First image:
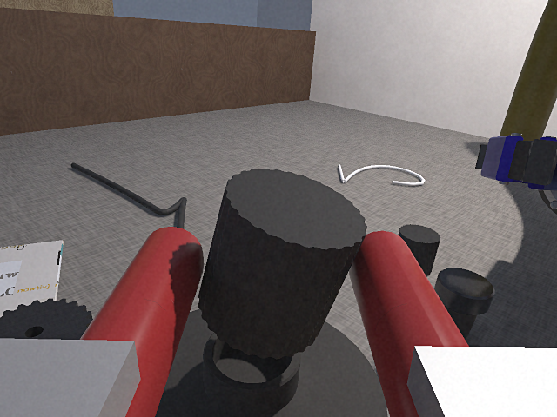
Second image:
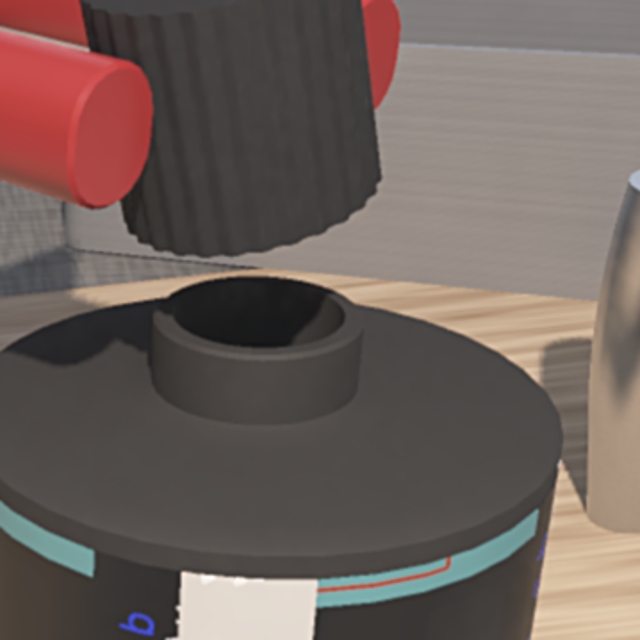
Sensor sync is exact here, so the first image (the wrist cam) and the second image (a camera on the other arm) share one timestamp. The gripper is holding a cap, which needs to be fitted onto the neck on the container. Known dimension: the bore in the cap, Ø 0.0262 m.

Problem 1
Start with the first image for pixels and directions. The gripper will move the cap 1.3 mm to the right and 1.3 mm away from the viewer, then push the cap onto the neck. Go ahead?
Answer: Not yet. That move goes the wrong way. Tilt the cap's top 12° to the left and 5° away from the viewer, pivoting on its lower end. Shift the cap 1.3 mm to the left and 1.3 mm away from the viewer. Then push it straight on.
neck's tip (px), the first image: (252, 350)
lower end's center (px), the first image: (260, 306)
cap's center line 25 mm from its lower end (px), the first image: (291, 220)
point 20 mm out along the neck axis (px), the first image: (256, 286)
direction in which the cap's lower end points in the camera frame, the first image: [-0.28, 0.84, 0.47]
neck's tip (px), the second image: (257, 313)
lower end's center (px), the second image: (249, 194)
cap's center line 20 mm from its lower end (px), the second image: (224, 35)
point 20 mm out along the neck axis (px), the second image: (268, 155)
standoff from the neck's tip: 15.4 mm
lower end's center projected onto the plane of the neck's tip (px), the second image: (242, 313)
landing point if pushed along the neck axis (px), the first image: (257, 354)
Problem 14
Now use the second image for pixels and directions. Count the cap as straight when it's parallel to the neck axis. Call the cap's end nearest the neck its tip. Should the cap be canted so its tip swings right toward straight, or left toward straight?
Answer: Left
